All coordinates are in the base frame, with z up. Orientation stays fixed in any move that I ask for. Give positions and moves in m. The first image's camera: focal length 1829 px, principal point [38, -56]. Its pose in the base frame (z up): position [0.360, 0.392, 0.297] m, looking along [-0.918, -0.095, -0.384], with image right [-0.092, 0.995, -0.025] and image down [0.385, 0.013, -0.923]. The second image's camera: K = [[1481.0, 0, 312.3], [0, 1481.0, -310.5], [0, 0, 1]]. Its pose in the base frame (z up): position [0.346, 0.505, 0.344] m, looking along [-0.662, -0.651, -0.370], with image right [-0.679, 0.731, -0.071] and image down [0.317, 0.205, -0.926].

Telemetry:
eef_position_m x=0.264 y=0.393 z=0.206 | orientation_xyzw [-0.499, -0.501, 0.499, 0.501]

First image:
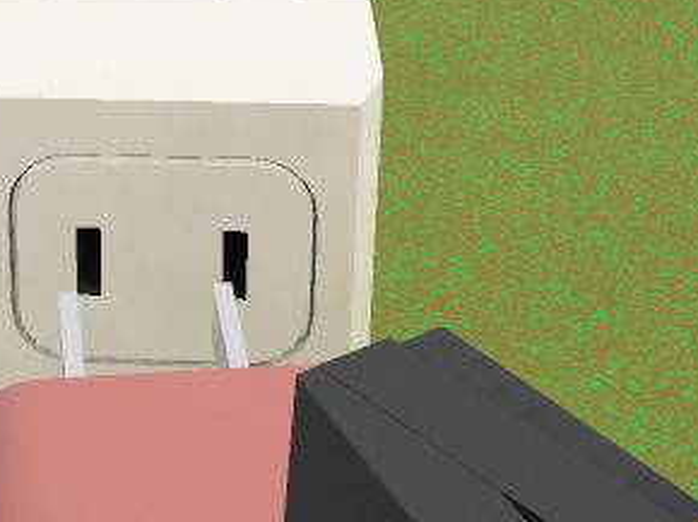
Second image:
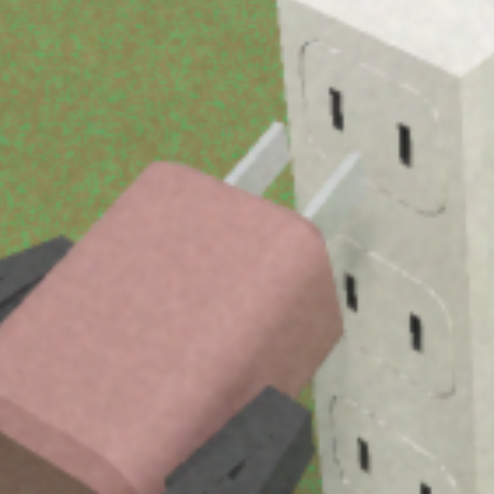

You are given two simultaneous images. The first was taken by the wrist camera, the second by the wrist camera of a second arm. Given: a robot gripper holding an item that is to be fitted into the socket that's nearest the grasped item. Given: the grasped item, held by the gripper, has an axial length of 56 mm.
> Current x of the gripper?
0.264 m
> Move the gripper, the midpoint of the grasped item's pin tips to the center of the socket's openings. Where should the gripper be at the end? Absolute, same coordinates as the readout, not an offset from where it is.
x=0.255 y=0.394 z=0.205
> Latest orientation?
[-0.499, -0.501, 0.499, 0.501]
